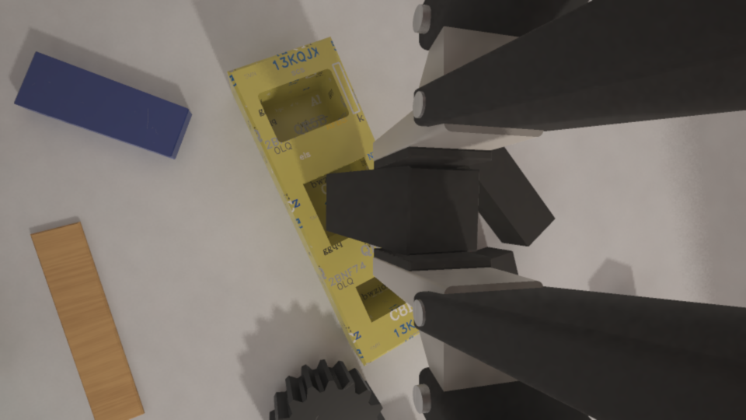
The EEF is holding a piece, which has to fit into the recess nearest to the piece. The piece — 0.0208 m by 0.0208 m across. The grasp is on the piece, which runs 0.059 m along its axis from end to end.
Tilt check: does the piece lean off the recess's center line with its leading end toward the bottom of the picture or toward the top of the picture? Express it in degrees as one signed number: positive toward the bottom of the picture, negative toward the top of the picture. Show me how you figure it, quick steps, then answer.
Leading end at (351,202)
50 mm back along its center line: (424,208)
If it were straight, that would be at (397,199)
The difference has a component of 9.6 px toward the bottom of the picture
At about 3.87 px/mm, that's 9.6 / 3.87 = 2.5 mm
Its back end leans asin(2.5 / 50) = 3° that way, so its leading end points toward the top of the picture
Answer: -3
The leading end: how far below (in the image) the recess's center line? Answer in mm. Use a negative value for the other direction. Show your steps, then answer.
Leading end at (351,202), recess at (347,201)
Gap along the axis ≈ 6.4 mm
Pushed straight in, it lands at (348,202)
Its miss has a component of 1.5 px toward the bottom of the picture
Scale that way ≈ 2.53 px/mm
Offset = 1.5 / 2.53 = 0.6 mm
Answer: 0.6
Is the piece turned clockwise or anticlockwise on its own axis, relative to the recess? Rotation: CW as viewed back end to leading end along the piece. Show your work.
Across its leading end, its midline runs from (351,228) to (352,176)
Matched to the recess, that would run from (361,225) to (342,178)
So it's rolled about 25° clockwise
Answer: clockwise
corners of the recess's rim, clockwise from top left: (302,183), (363,156), (390,217), (331,246)
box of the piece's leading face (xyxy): [326, 175, 375, 228]
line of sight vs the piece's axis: 22 degrees
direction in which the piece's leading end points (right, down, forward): [-0.42, -0.05, 0.90]
